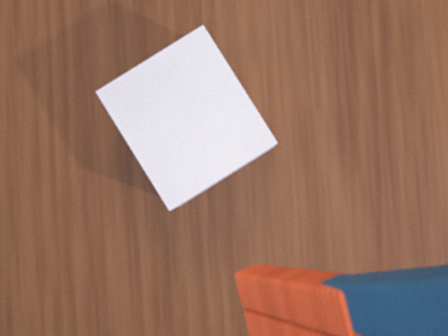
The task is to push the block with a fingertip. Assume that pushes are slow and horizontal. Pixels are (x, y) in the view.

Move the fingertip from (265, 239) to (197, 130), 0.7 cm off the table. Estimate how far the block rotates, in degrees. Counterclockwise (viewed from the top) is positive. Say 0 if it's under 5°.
0

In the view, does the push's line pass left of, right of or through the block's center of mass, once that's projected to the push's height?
Through it
